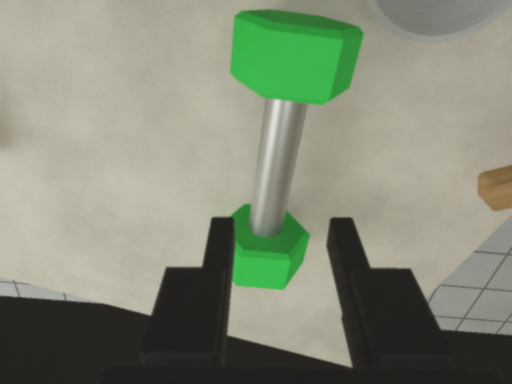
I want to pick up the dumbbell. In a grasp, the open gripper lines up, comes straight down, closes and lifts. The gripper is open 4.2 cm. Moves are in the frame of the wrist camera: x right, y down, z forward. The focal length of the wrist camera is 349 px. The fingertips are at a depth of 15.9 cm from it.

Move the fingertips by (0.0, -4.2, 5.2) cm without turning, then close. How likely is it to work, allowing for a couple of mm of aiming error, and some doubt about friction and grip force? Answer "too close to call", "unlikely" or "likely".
unlikely

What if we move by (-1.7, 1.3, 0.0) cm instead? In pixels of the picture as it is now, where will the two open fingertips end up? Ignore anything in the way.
(198, 260) and (291, 260)

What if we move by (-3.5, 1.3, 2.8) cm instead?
(172, 250) and (251, 250)
